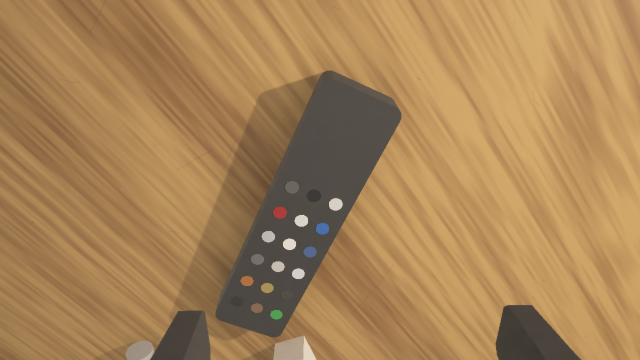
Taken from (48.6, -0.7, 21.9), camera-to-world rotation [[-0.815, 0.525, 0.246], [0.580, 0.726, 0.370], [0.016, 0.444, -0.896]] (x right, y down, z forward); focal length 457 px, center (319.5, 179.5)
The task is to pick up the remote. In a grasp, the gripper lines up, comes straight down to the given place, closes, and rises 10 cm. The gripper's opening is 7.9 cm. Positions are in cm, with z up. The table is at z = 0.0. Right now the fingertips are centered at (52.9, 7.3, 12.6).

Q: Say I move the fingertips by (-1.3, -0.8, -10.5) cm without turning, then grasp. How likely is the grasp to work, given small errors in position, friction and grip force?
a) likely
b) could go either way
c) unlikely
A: c
